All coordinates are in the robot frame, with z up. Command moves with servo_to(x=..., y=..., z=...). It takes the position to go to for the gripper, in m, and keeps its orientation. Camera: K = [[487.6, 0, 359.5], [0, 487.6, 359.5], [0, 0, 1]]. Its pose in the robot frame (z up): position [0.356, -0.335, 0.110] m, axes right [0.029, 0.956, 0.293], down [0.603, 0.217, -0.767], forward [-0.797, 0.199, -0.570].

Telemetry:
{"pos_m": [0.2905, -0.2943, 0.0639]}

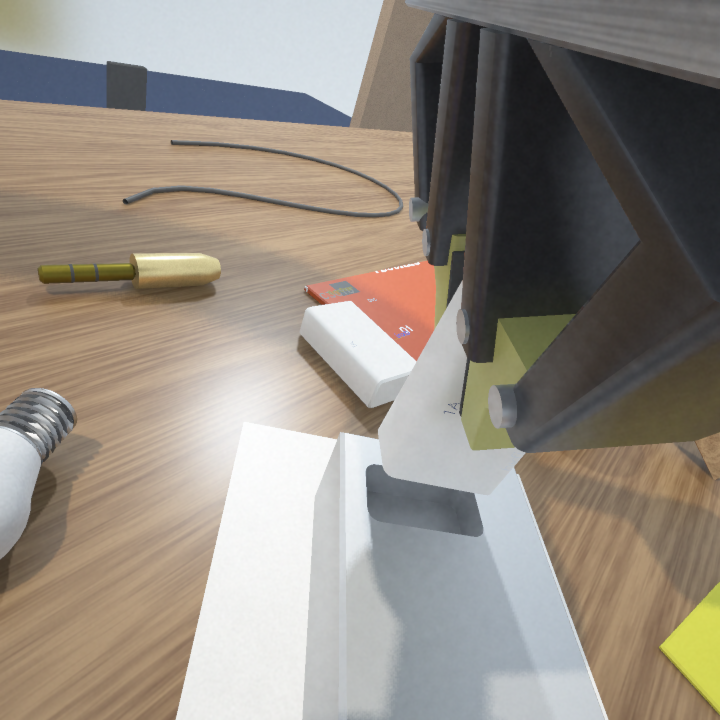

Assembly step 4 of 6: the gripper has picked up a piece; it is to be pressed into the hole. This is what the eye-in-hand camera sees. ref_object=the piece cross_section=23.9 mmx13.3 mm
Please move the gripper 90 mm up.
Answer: servo_to(x=0.2905, y=-0.2943, z=0.1539)

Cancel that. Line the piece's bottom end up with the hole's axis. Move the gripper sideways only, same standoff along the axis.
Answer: servo_to(x=0.2937, y=-0.2937, z=0.0639)
